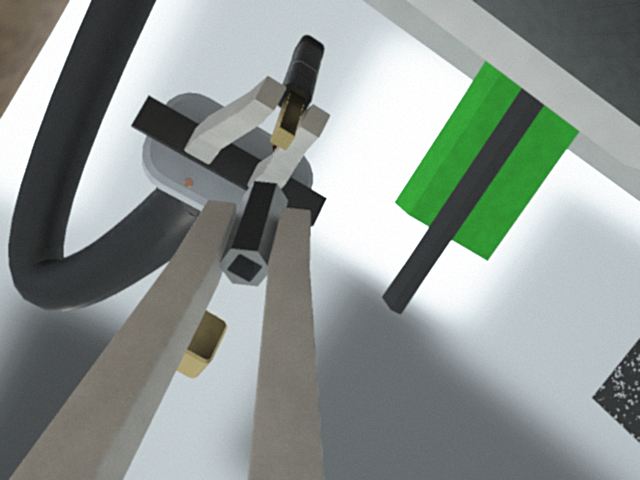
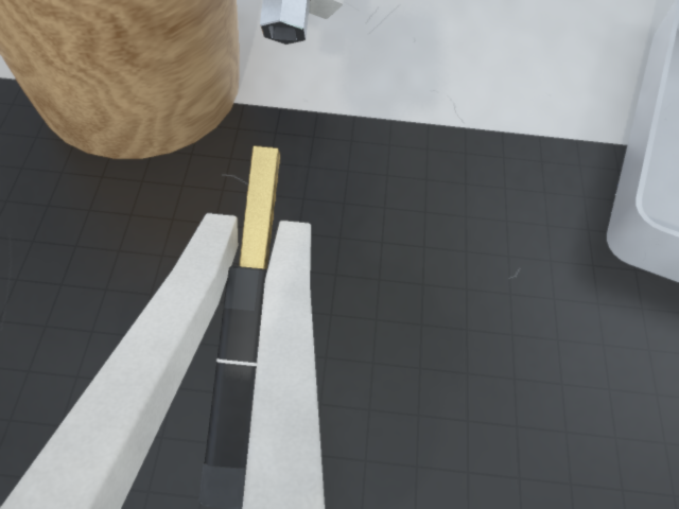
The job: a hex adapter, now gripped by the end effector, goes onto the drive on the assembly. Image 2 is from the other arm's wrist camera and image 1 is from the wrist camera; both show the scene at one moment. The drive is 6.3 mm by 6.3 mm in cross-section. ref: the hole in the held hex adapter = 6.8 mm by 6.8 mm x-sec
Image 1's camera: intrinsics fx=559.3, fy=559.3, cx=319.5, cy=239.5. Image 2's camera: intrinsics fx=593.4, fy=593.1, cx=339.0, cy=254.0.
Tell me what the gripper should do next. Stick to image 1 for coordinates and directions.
Roll the hex adapter 2.0° counterclockwise, as seen from its back end. Shift the hex adapter 2.9 mm to the near side. Then slide it straight on.
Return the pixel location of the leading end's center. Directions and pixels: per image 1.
(265, 197)
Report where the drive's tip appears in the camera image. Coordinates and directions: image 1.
(282, 139)
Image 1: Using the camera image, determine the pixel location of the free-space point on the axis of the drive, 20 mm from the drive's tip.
(273, 170)
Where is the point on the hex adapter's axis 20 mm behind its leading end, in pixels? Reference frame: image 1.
(253, 239)
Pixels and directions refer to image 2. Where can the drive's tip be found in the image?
(267, 151)
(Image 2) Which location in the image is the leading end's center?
(283, 33)
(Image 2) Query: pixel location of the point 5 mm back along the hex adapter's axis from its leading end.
(285, 15)
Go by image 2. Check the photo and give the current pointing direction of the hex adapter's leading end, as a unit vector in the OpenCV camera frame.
[-0.10, 0.99, -0.13]
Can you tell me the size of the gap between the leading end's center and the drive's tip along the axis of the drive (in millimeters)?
30.9
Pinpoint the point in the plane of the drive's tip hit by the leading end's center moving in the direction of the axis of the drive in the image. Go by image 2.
(269, 148)
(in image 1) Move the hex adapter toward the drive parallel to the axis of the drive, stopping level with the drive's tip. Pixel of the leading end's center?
(281, 146)
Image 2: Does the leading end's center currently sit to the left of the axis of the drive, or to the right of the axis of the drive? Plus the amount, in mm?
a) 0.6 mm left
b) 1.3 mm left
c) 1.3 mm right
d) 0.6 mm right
d
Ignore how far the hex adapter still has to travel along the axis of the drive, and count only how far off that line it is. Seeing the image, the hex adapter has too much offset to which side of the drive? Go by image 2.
The right
